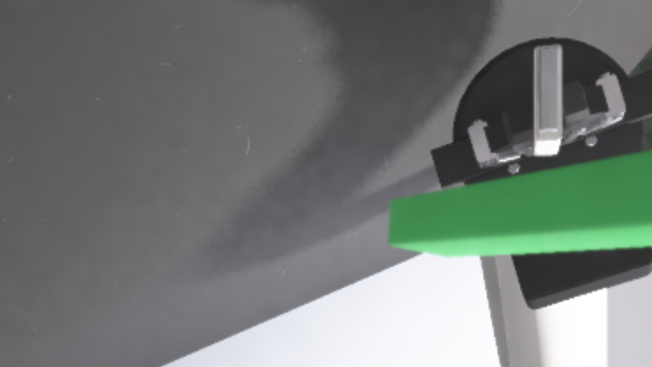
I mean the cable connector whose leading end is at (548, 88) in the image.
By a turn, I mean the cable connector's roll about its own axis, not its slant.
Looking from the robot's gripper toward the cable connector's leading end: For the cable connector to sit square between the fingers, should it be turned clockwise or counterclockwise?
clockwise

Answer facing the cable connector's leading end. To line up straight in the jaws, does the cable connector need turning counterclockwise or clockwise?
counterclockwise

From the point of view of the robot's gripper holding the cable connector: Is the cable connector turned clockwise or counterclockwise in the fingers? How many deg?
counterclockwise, 16 degrees
